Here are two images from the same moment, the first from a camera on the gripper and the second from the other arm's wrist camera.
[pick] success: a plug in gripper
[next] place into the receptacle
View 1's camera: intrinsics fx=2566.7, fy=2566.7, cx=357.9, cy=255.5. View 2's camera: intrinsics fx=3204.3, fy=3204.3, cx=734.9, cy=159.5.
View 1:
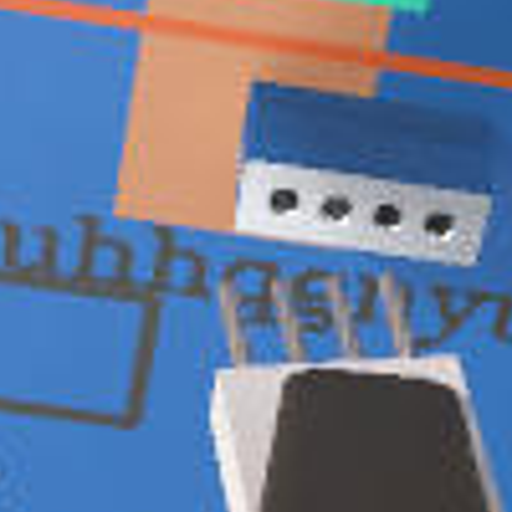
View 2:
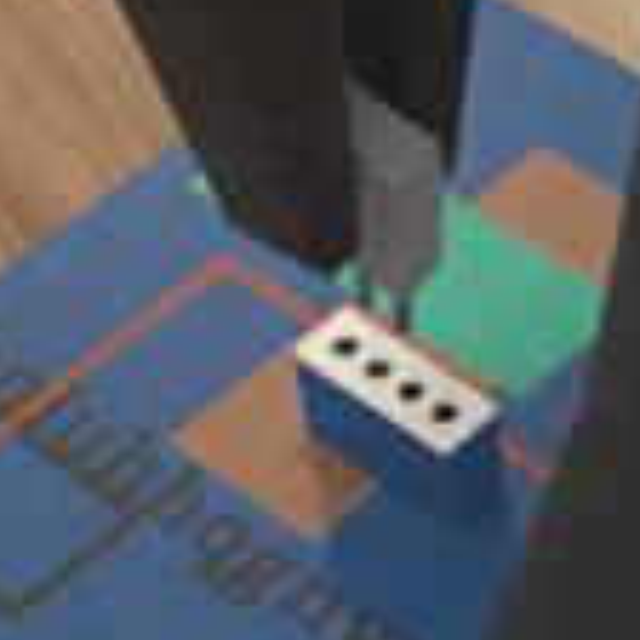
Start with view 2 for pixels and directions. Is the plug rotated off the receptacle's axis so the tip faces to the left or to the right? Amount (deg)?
Left, 3°
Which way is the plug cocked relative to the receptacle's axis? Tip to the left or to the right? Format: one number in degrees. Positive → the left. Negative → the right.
+3
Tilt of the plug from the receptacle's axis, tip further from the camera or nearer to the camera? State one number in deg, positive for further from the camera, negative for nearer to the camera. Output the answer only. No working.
+14
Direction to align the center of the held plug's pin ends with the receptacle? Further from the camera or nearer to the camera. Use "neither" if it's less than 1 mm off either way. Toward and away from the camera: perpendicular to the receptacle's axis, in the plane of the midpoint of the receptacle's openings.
Nearer
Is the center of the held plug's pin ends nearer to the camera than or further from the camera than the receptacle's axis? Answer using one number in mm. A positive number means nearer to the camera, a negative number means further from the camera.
-2.5
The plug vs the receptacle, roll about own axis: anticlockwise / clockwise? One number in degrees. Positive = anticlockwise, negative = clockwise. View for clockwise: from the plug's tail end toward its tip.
+3
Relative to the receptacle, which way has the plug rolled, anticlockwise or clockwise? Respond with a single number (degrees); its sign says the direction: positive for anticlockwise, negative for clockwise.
+3
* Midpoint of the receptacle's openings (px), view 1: [362, 214]
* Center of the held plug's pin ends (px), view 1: [307, 283]
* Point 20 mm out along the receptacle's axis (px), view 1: [362, 410]
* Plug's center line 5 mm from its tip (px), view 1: [322, 340]
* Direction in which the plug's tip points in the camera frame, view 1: [-0.19, -0.71, 0.67]
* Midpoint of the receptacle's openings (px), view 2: [394, 379]
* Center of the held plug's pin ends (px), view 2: [347, 288]
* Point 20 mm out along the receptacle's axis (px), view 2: [368, 190]
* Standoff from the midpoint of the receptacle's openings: 7.9 mm
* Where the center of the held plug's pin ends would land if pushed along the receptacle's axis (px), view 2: [358, 360]
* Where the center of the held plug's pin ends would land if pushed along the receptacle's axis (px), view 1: [309, 210]
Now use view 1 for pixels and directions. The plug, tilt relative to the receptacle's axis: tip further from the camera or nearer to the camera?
Nearer
